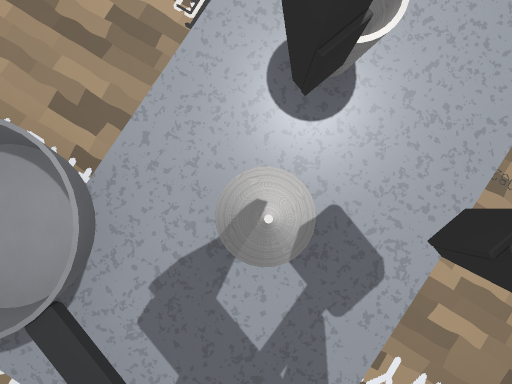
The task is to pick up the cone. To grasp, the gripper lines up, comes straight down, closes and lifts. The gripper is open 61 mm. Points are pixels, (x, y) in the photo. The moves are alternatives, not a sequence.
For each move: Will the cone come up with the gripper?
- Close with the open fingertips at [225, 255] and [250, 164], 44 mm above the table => No.
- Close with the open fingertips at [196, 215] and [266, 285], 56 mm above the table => No.
